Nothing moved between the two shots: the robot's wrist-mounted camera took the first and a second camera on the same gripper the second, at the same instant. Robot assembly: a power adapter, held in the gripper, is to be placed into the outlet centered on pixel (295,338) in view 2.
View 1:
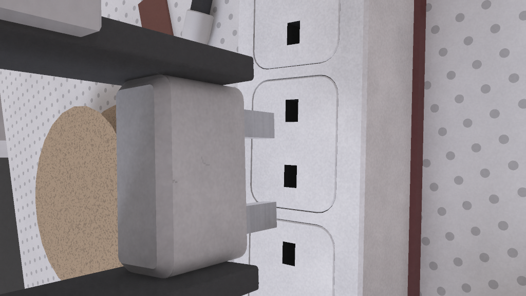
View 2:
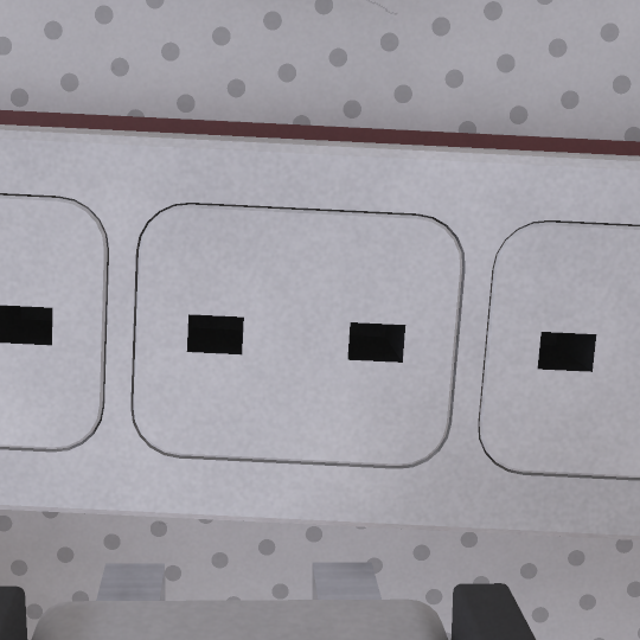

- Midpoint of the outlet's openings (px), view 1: (291, 143)
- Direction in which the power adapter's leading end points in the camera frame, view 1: [0.60, 0.01, 0.80]
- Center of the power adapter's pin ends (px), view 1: (270, 170)
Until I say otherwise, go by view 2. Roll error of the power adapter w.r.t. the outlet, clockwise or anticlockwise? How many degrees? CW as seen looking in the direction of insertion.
Anticlockwise, 3°
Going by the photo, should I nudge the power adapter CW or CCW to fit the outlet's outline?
Nudge it 3° CW.
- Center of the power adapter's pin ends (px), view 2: (238, 577)
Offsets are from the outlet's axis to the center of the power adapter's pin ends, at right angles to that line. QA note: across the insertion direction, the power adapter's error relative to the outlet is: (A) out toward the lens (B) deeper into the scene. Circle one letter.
B
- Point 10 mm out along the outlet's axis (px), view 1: (272, 142)
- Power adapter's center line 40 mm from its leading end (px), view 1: (140, 175)
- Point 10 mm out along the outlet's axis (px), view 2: (300, 354)
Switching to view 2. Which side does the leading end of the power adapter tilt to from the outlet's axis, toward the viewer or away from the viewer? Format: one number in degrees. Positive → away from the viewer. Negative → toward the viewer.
-3
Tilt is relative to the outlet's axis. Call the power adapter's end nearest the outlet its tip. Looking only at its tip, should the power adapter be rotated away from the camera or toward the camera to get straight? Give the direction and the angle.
Away from the camera, 3°
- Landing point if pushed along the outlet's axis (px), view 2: (237, 470)
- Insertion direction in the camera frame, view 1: [0.64, 0.01, 0.77]
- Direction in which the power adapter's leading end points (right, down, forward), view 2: [0.01, -0.21, 0.98]
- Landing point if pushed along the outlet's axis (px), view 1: (340, 166)
